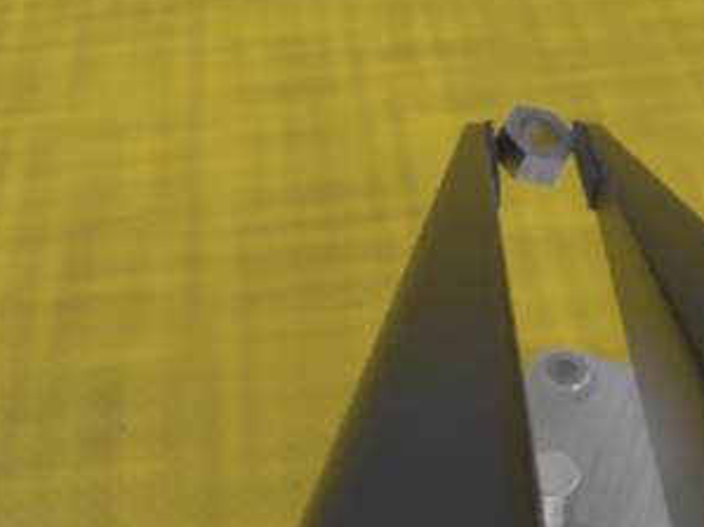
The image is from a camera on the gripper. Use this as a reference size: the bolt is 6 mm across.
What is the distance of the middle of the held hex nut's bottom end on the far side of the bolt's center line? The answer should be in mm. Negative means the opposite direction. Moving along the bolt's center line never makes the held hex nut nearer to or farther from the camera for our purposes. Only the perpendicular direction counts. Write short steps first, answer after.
Bottom at (526, 158), bolt at (553, 471)
Gap along the axis ≈ 11.2 mm
Pushed straight on, it lands at (523, 216)
Its miss has a component of 248.0 px to the far side
Scale that way ≈ 6.24 px/mm
Offset = 248.0 / 6.24 = 39.7 mm
Answer: 39.7
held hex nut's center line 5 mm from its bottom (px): (540, 133)
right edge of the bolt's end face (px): (579, 474)
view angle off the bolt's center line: 32°
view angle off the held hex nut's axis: 51°
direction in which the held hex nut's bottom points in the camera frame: [-0.32, 0.73, 0.60]
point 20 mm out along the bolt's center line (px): (565, 364)
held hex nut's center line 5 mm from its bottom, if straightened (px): (528, 131)
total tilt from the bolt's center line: 19°
